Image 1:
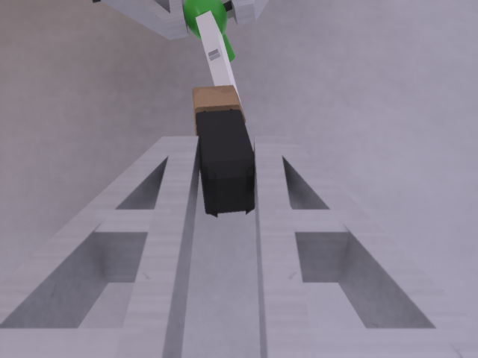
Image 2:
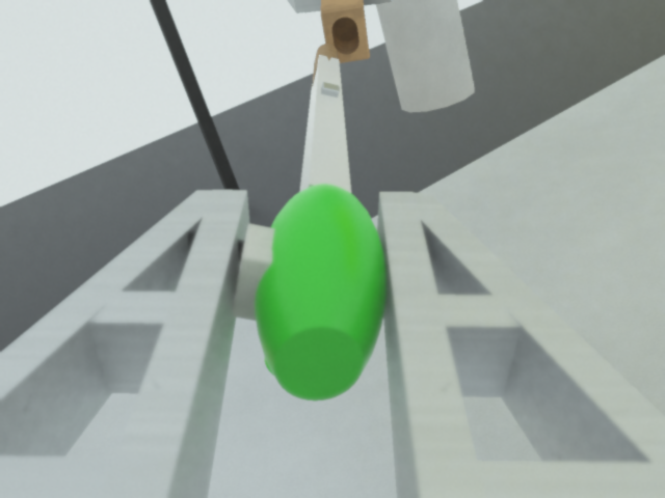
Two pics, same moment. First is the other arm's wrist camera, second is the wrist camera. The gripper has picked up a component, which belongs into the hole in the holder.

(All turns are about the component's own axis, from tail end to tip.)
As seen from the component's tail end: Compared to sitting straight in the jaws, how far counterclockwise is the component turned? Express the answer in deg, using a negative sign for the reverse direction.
-13
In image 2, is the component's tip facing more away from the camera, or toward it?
Away
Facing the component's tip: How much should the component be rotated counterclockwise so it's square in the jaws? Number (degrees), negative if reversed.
-13
